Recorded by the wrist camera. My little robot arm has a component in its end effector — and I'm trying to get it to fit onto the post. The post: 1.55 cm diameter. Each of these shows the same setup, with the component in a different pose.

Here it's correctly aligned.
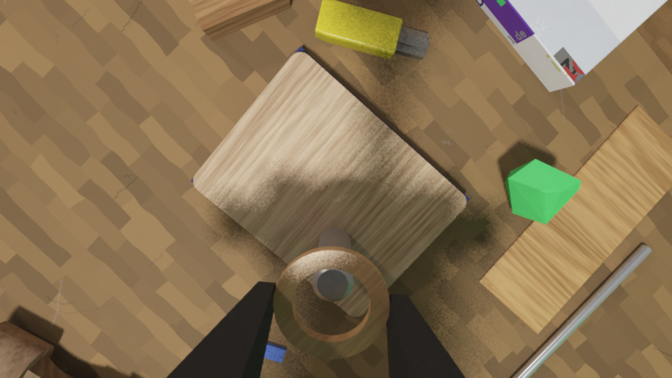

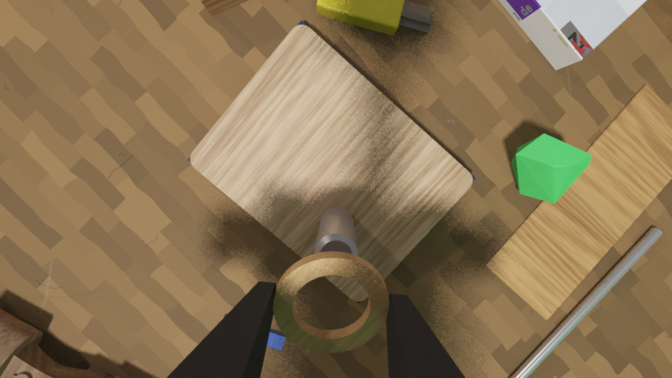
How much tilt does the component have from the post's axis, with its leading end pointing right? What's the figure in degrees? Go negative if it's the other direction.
-4
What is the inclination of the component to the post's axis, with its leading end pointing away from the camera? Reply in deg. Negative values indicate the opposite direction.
-13
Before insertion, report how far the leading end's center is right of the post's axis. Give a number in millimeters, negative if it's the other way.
-1.1
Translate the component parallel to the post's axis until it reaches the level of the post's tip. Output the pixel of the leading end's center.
(331, 291)
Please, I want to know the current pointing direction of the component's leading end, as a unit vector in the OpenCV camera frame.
[-0.06, -0.37, 0.93]

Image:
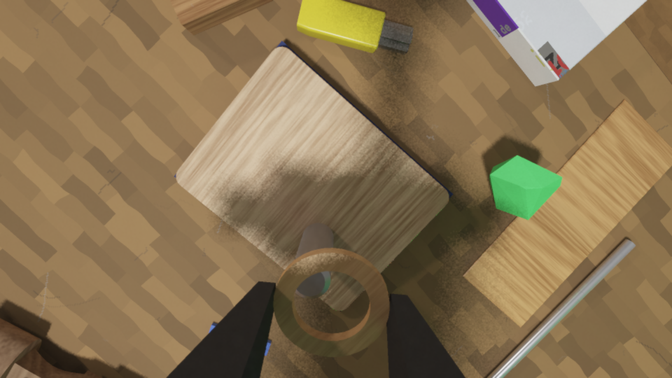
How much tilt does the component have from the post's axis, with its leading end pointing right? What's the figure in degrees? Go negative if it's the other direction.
1
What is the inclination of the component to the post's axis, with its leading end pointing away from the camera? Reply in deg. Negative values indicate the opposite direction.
-3
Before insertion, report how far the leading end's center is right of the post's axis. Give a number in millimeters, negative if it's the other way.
8.6
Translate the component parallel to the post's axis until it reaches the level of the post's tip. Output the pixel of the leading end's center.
(332, 282)
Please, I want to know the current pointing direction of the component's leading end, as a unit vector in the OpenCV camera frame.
[0.04, -0.25, 0.97]

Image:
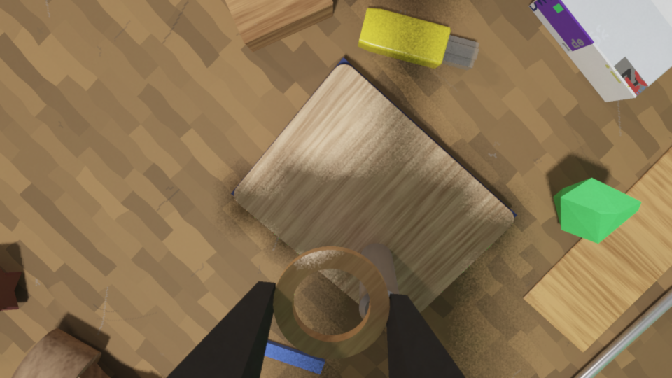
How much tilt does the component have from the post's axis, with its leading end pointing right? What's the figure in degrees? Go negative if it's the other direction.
-3
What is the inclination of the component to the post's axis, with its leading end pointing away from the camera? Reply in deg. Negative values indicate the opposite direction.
2
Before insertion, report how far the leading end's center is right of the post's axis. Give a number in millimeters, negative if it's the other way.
-17.1
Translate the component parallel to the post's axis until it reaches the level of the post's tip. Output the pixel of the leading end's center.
(333, 287)
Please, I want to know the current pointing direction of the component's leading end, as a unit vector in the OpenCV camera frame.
[0.02, -0.17, 0.99]

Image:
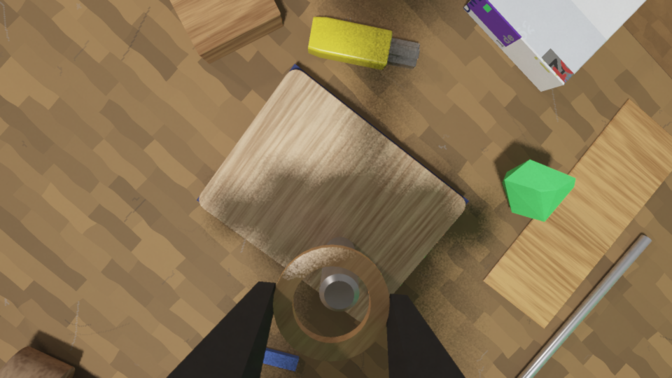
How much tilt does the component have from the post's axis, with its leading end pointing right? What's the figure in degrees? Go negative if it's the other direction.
-3
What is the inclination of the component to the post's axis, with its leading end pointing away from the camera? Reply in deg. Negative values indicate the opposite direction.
6
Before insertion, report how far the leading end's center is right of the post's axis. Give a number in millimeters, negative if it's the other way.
-2.7
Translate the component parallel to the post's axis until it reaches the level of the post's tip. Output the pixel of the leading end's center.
(332, 279)
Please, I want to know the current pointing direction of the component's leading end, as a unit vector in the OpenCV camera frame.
[-0.04, -0.07, 1.00]

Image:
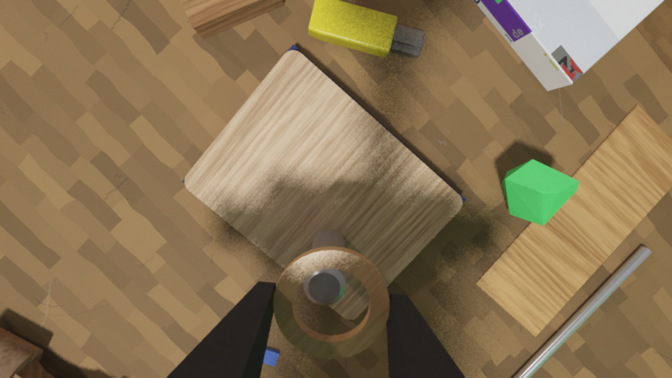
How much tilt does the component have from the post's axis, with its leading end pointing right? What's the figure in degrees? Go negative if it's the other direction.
0
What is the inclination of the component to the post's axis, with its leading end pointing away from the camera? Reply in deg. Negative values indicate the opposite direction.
0
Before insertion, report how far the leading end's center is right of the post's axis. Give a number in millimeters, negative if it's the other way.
2.9
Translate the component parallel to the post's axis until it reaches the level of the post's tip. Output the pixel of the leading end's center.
(332, 288)
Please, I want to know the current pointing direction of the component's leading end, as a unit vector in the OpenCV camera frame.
[0.02, -0.17, 0.99]

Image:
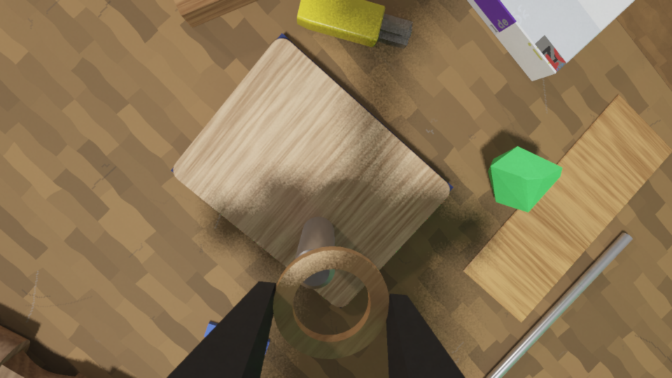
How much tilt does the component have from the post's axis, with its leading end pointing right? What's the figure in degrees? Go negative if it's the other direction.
-5
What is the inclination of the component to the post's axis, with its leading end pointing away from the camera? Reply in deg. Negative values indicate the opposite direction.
0
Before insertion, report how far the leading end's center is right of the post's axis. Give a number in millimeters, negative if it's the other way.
6.6
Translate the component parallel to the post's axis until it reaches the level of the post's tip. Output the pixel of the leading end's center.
(331, 285)
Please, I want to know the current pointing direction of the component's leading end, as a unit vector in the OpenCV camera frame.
[-0.09, -0.18, 0.98]

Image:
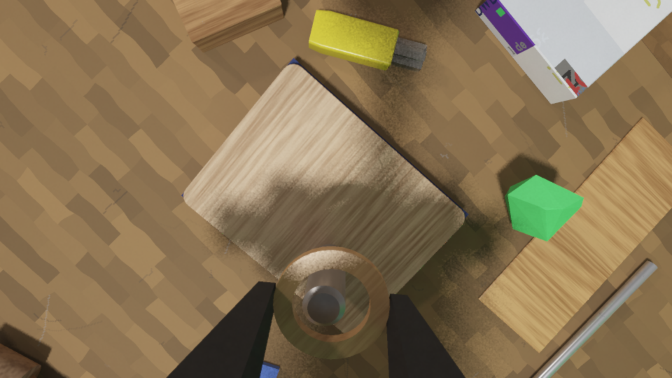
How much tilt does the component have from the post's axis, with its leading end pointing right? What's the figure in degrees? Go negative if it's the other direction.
0
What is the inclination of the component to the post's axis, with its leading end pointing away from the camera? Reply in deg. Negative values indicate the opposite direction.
0
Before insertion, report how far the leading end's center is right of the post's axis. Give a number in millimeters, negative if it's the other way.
2.5
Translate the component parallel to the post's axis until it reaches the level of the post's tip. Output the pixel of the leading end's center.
(332, 292)
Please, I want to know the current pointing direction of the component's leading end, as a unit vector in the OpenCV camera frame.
[0.02, -0.17, 0.99]
